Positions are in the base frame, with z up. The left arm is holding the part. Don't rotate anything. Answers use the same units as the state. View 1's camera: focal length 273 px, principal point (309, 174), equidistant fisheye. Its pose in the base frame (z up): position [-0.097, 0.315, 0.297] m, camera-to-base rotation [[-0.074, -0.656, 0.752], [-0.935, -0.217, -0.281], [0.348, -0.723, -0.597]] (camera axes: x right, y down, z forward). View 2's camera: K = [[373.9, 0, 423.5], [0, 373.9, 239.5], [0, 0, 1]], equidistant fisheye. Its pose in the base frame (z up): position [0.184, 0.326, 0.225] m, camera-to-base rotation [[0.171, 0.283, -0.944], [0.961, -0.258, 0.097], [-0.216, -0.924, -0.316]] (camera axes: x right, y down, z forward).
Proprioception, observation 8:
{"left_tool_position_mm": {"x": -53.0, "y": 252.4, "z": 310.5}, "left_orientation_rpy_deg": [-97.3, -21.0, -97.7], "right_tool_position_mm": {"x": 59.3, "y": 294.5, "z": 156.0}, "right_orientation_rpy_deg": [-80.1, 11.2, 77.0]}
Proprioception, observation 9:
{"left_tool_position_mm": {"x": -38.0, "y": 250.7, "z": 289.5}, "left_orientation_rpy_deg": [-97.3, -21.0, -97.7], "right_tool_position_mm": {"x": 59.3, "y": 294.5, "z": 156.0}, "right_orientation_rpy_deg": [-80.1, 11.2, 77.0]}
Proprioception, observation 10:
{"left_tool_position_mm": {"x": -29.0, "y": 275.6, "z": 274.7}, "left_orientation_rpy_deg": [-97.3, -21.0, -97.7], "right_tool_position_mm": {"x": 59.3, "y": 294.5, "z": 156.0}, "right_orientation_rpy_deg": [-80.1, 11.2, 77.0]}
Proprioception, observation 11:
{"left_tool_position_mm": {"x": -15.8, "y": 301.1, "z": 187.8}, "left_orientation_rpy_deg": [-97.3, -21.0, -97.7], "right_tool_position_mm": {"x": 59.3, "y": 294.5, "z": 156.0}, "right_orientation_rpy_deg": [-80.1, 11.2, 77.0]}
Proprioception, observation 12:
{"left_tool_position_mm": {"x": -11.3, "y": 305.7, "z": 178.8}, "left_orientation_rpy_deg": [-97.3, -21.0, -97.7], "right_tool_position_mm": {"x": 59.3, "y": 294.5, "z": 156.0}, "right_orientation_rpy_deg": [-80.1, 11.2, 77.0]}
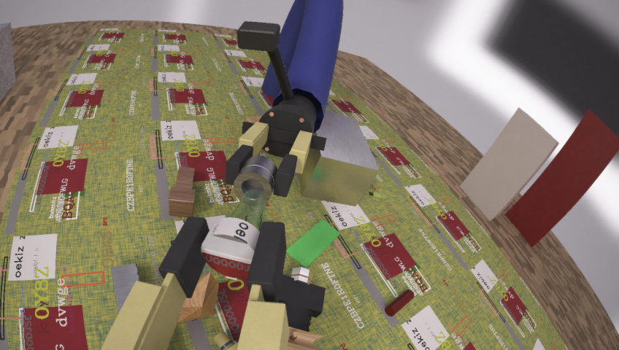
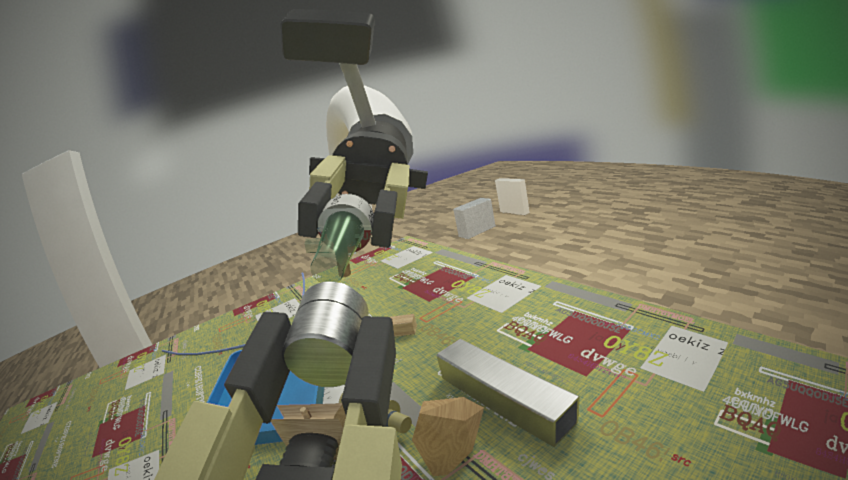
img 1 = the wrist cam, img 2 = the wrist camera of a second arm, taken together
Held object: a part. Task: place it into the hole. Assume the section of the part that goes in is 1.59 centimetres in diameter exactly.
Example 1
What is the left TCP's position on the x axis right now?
-11.3 mm
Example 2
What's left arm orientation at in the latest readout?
[-97.3, -21.0, -97.7]
